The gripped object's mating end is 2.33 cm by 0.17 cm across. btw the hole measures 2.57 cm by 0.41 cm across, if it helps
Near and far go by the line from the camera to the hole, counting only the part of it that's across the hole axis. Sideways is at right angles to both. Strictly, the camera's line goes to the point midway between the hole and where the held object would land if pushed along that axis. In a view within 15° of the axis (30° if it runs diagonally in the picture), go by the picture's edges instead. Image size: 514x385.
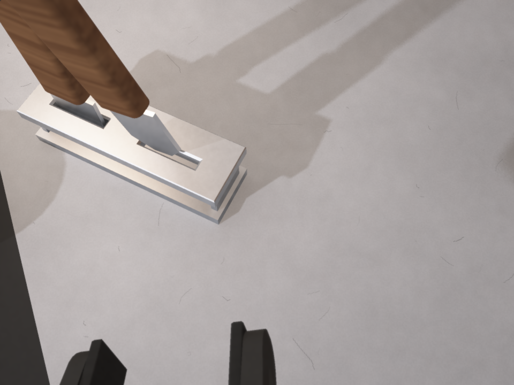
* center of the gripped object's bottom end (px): (163, 152)
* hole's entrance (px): (169, 151)
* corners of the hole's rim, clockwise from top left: (144, 135), (199, 160), (194, 168), (139, 143)
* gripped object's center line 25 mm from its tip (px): (135, 117)
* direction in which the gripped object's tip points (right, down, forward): [0.22, 0.42, 0.88]
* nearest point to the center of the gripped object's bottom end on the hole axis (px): (168, 150)
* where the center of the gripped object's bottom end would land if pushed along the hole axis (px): (164, 153)
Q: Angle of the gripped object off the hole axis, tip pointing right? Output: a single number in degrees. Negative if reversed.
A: 12
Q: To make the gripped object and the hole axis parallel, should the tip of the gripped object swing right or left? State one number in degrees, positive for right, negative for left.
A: -12
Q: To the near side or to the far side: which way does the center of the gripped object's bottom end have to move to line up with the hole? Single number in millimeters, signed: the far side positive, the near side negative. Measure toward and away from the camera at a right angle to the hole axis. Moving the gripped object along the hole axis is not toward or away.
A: 0
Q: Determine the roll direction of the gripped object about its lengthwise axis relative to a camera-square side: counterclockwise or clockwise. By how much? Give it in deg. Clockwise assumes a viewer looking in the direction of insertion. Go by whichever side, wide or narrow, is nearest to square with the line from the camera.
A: counterclockwise, 26°
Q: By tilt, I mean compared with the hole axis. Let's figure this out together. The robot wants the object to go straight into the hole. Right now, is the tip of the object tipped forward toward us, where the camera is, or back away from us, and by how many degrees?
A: Forward toward us, 6 degrees.
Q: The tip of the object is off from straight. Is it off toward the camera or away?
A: toward
